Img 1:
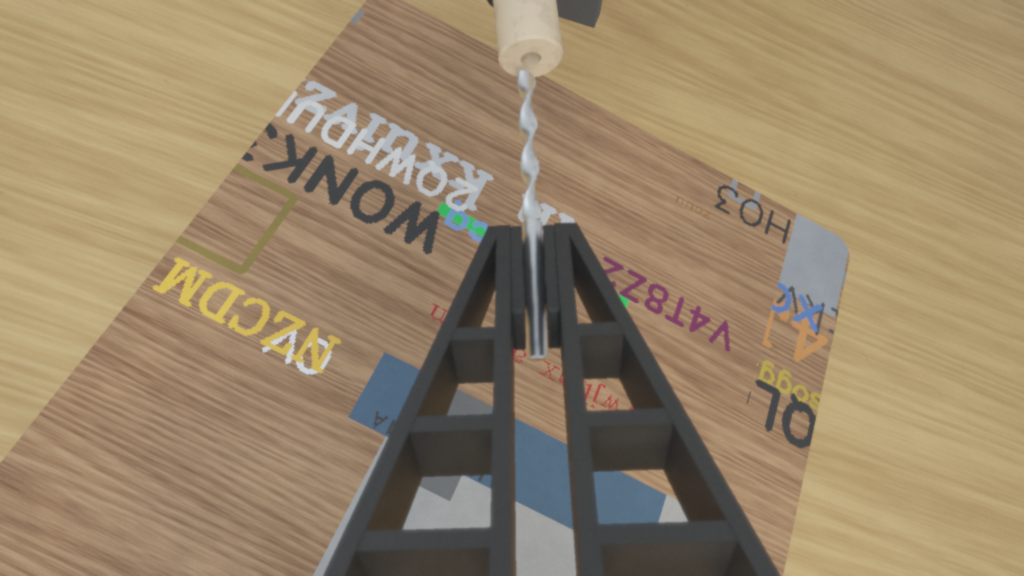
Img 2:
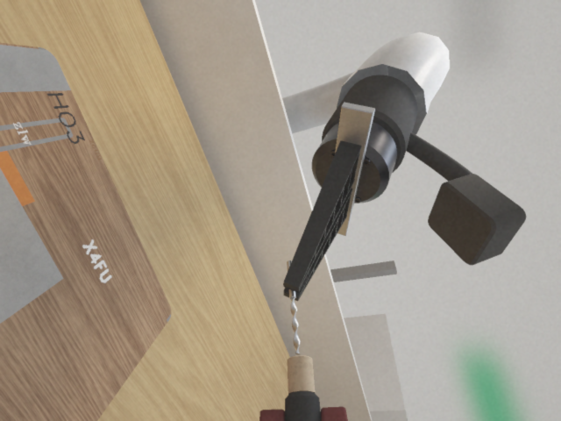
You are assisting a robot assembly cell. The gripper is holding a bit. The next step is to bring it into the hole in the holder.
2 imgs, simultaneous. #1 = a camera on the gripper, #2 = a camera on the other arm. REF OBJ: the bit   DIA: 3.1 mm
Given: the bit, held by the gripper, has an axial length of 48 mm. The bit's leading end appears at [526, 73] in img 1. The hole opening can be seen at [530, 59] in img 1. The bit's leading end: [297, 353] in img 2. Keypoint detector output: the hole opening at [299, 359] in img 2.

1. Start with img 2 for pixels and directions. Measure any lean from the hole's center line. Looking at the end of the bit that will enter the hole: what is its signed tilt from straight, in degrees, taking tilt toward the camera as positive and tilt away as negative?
3.2°
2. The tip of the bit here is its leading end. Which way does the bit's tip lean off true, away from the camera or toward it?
Toward
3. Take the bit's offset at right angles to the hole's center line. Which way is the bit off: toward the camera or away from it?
Away from the camera, 1.0 mm.
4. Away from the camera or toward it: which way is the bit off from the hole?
away
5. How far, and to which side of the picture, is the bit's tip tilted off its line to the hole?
1.9° to the right
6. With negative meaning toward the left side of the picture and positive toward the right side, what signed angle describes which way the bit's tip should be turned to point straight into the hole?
-1.9°
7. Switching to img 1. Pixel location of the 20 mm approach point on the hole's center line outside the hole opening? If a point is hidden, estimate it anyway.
[542, 165]
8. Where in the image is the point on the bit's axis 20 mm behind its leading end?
[530, 183]
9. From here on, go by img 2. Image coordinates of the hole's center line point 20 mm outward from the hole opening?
[296, 313]
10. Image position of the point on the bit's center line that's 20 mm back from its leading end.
[293, 310]
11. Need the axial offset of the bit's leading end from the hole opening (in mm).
2.3
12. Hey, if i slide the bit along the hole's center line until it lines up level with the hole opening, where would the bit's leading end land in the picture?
[297, 359]
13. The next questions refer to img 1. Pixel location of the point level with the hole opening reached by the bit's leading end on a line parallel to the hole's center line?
[524, 62]
